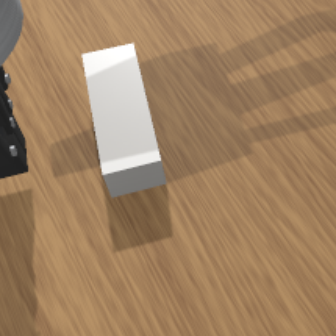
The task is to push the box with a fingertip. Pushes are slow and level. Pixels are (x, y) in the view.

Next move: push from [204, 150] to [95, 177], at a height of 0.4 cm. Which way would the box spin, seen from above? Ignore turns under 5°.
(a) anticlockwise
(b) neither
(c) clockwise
c
